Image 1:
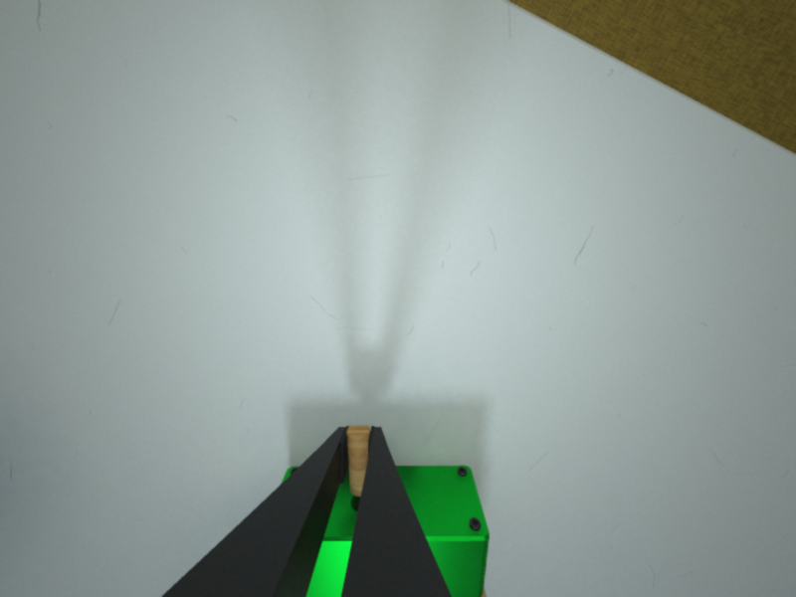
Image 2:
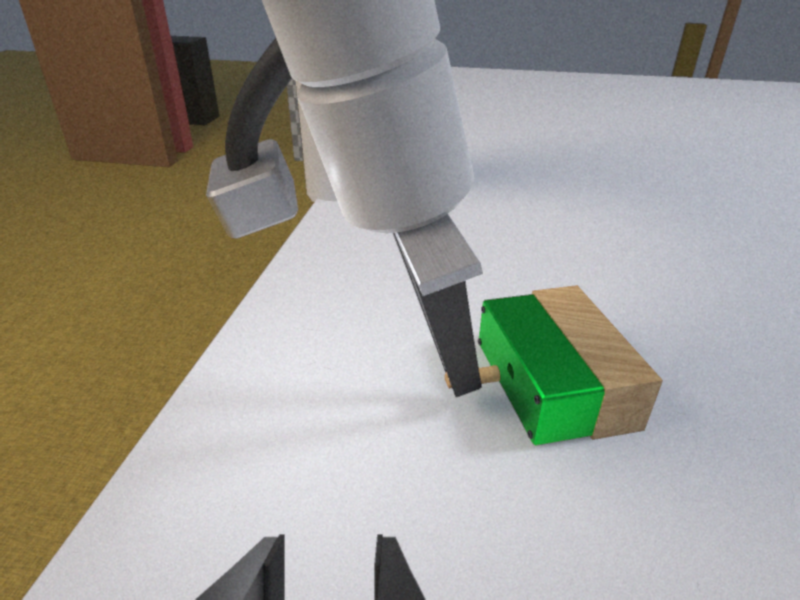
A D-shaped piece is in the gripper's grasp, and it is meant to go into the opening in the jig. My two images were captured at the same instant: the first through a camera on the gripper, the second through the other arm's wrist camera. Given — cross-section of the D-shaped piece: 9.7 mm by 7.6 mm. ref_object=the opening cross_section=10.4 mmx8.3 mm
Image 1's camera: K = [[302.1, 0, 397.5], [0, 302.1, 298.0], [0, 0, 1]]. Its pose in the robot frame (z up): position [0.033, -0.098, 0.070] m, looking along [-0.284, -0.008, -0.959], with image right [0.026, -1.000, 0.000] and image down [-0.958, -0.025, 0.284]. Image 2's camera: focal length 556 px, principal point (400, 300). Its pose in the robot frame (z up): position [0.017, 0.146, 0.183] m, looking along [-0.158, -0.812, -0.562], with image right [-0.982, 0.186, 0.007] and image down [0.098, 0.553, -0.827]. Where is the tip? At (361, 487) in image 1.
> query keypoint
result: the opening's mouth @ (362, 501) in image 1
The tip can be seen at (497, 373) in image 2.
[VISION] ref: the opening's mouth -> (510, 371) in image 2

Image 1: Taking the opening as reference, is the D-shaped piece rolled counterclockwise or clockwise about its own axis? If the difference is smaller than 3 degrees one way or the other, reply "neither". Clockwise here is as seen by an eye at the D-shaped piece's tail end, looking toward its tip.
neither
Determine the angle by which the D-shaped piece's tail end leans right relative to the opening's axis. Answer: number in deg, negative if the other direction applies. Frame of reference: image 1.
0
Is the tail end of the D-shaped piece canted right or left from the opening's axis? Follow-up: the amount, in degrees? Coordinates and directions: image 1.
0 degrees
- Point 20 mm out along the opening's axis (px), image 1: (360, 466)
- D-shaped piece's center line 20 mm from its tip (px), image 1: (359, 451)
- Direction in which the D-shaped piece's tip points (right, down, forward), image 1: [0.00, 0.96, 0.28]
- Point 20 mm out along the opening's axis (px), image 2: (478, 375)
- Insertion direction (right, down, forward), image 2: [0.98, -0.12, 0.18]
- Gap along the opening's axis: 8.1 mm
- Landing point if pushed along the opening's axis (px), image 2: (510, 371)
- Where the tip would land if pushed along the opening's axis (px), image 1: (361, 501)
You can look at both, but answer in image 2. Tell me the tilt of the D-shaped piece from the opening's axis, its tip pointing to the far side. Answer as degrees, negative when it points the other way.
0
